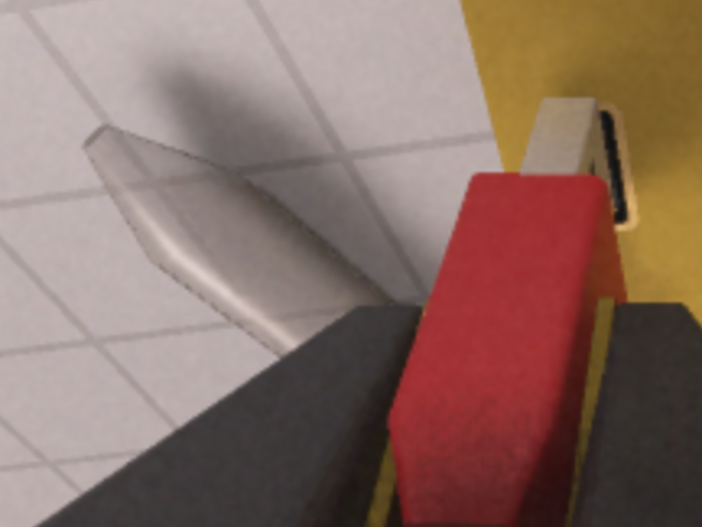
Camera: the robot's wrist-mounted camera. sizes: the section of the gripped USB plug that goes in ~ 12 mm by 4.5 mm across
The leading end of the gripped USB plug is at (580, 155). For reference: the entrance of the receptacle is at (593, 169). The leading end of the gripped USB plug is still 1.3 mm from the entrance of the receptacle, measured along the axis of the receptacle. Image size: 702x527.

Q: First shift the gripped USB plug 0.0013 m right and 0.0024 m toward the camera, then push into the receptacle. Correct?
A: No. That move goes the wrong way. Swing the gripped USB plug's back end 3 deg right, pivoting on its tip. Move the gripped USB plug 0.0013 m right and 0.0024 m away from the camera. Then push it straight in.
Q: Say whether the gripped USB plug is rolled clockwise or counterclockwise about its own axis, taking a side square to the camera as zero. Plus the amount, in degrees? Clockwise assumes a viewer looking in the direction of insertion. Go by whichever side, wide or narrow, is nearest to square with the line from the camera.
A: counterclockwise, 20 deg
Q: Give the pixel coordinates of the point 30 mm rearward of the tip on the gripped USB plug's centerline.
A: (511, 429)
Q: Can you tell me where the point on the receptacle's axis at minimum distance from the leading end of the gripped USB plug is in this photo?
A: (592, 179)
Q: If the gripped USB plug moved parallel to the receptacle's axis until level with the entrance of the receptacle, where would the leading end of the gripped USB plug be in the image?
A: (582, 145)
